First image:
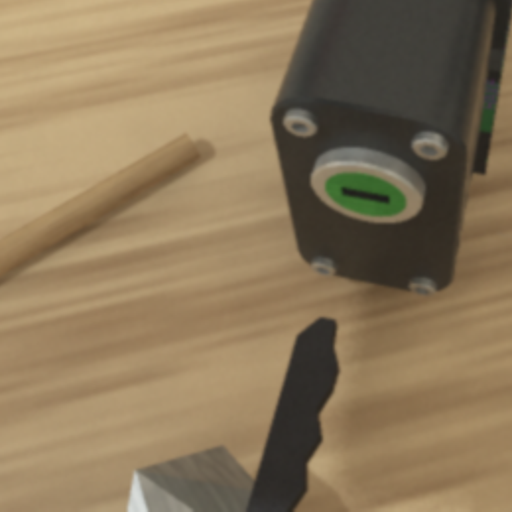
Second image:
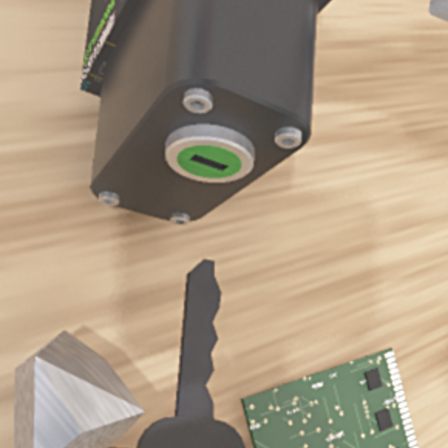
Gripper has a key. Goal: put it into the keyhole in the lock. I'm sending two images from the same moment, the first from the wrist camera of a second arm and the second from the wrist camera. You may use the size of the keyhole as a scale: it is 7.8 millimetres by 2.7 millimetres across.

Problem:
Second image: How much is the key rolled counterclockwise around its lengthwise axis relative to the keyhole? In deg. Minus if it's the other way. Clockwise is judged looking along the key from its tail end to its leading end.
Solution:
8.2
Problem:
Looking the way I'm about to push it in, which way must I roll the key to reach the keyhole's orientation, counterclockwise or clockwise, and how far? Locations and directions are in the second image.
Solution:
Clockwise, 8.2°.
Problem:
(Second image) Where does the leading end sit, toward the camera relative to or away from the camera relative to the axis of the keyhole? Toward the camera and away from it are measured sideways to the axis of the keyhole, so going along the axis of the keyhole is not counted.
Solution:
Toward
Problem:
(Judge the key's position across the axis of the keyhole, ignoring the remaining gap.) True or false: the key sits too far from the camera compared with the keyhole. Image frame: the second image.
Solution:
False
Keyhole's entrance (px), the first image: (365, 195)
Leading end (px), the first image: (329, 321)
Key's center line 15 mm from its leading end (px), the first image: (298, 434)
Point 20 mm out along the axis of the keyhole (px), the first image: (333, 318)
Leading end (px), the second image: (207, 261)
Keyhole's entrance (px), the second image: (209, 162)
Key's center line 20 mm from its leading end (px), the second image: (199, 364)
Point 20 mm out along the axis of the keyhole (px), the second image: (201, 257)
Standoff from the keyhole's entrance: 21 mm
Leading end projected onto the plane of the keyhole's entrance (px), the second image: (215, 157)
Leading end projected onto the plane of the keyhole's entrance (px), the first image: (365, 186)
